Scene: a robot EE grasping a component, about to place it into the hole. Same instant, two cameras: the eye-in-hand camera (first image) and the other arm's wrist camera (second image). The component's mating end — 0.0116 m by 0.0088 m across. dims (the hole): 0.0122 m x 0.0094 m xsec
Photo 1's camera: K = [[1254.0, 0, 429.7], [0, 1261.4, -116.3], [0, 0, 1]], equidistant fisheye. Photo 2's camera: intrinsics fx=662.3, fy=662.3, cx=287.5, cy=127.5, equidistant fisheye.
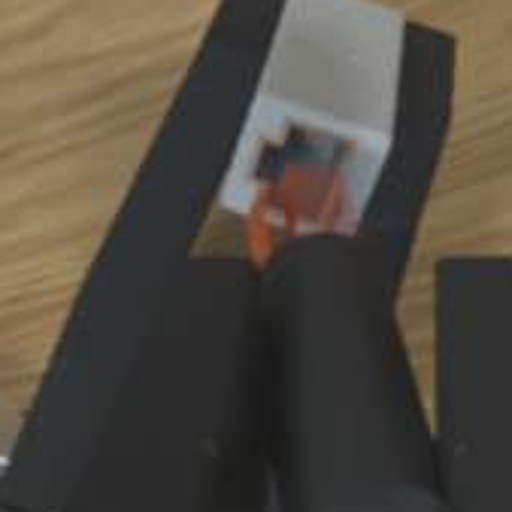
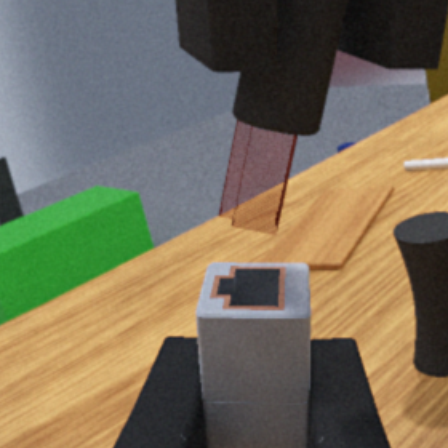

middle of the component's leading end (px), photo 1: (299, 209)
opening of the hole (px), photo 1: (303, 175)
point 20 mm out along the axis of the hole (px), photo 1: (282, 275)
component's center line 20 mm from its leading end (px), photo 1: (322, 318)
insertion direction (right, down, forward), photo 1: [0.03, -0.33, 0.94]
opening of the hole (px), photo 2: (255, 286)
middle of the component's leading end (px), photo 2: (255, 219)
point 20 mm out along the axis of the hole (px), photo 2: (252, 163)
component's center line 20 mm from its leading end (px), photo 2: (282, 90)
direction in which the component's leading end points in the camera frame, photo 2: [-0.20, 0.97, 0.16]
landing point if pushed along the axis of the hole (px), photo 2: (257, 280)
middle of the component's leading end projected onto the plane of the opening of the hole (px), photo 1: (310, 160)
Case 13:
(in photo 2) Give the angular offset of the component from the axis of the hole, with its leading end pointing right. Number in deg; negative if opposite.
-12
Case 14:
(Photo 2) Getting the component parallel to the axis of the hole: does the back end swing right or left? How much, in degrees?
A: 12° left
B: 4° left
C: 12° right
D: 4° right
A
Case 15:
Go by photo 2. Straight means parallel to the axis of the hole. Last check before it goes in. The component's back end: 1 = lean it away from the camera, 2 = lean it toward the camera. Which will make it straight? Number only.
2
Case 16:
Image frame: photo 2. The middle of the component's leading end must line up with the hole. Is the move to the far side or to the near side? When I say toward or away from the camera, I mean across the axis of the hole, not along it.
near side
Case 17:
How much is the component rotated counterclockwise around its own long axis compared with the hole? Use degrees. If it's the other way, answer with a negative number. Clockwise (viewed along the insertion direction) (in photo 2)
0
